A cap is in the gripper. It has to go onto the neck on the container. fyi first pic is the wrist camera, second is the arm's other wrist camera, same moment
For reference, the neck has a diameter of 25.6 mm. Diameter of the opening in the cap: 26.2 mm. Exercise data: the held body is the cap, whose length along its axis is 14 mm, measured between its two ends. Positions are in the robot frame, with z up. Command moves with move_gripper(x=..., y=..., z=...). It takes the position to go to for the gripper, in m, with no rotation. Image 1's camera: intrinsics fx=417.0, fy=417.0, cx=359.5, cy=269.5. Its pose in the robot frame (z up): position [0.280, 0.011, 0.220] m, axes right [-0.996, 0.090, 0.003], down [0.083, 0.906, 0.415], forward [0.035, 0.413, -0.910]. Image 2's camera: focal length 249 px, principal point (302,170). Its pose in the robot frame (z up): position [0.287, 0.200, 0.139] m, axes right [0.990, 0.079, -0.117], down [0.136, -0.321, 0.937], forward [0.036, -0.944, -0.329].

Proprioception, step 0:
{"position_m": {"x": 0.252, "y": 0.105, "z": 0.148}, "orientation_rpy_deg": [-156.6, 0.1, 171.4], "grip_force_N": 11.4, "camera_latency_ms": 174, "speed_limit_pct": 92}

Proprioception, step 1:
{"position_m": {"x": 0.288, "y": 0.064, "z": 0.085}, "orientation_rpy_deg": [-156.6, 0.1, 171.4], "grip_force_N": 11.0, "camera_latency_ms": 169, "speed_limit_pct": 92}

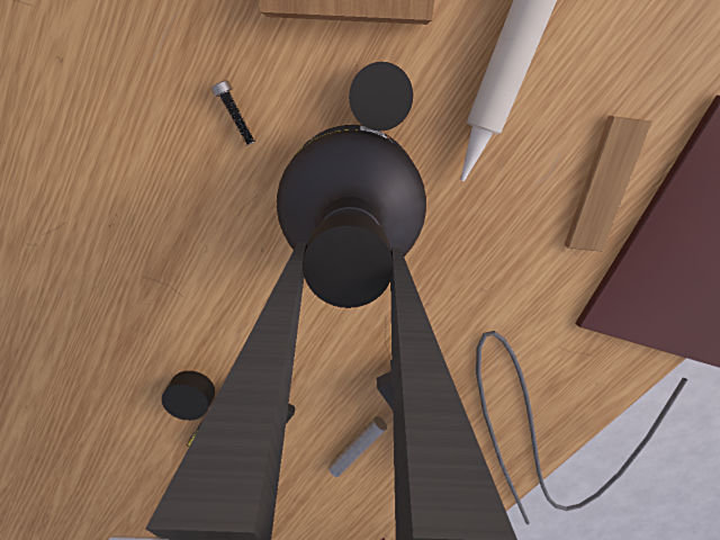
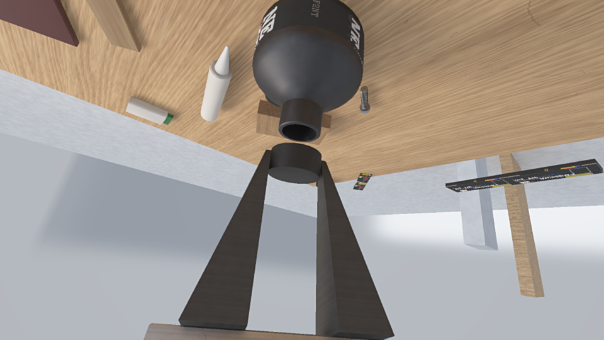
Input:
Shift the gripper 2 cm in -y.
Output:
move_gripper(x=0.288, y=0.044, z=0.085)
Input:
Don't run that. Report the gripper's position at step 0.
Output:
{"x": 0.252, "y": 0.105, "z": 0.148}
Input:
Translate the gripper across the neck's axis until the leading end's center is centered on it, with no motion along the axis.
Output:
move_gripper(x=0.288, y=0.064, z=0.085)
